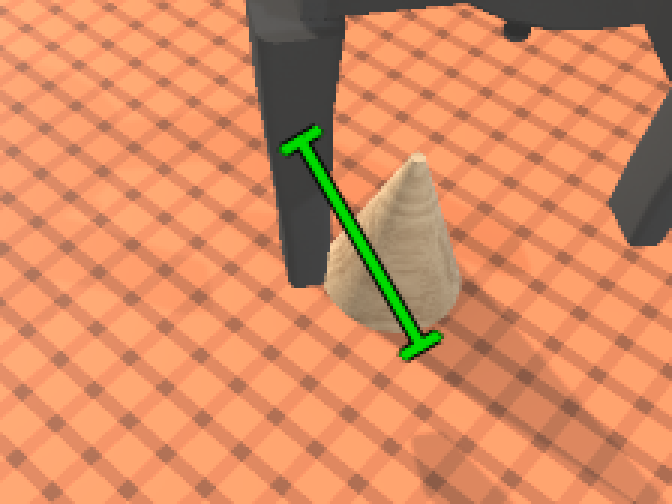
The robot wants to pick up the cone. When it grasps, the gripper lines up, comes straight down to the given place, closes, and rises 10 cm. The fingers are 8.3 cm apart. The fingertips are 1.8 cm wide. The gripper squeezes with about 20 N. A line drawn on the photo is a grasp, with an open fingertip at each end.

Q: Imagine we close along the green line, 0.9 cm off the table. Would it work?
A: Yes.
